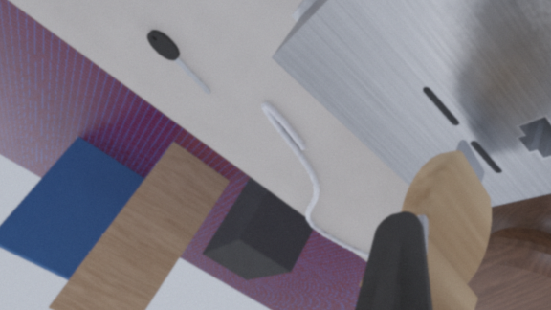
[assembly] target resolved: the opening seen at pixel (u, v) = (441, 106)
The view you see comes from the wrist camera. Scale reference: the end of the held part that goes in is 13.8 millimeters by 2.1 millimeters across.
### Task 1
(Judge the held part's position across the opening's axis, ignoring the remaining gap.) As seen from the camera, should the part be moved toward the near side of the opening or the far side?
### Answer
near
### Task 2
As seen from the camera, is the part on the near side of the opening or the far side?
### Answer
far
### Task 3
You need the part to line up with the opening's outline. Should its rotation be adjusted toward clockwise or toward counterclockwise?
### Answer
It should be adjusted toward counterclockwise.
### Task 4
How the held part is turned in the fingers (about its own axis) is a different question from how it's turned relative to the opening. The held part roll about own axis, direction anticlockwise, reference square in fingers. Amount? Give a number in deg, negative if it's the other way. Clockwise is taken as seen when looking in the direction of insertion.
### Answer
9.5
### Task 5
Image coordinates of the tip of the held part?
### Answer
(472, 157)
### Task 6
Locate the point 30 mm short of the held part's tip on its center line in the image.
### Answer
(438, 247)
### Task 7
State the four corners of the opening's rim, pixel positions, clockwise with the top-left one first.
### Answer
(421, 89), (428, 85), (461, 123), (454, 126)
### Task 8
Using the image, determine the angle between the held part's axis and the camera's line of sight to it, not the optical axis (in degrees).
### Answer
49.0 deg
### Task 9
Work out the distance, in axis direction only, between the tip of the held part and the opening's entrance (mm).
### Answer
4 mm
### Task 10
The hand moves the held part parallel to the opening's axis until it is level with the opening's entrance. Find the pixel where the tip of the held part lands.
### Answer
(476, 145)
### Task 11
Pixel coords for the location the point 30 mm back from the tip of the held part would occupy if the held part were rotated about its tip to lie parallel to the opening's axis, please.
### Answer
(438, 249)
